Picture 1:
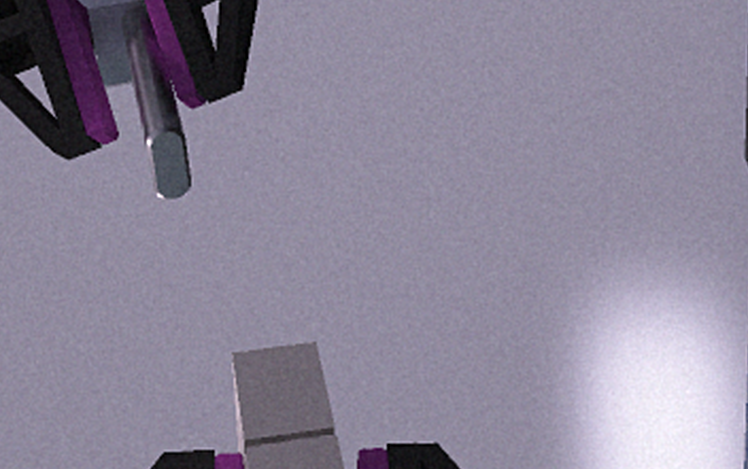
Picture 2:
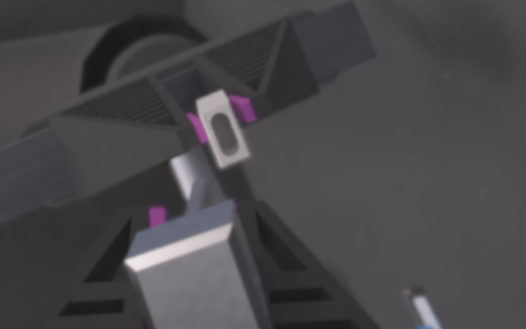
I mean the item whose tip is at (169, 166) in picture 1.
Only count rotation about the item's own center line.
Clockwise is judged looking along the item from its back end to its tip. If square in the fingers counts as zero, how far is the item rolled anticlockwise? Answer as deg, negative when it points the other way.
17

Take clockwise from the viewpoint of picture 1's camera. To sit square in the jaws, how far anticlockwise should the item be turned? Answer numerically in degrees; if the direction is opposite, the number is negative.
17

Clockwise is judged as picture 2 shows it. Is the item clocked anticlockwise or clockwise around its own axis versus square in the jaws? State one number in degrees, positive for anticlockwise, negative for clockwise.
17

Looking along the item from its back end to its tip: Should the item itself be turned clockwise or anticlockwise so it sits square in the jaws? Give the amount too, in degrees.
17° clockwise
